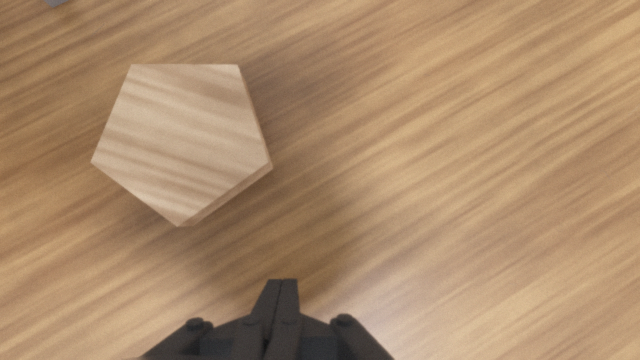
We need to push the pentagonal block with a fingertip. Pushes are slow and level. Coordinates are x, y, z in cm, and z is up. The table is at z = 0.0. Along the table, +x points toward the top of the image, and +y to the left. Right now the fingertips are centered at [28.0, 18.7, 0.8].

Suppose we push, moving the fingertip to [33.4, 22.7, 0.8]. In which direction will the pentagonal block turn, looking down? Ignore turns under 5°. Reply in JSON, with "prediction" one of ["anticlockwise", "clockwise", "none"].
{"prediction": "clockwise"}

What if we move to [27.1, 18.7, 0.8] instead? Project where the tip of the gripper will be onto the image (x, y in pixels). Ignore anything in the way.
[282, 321]
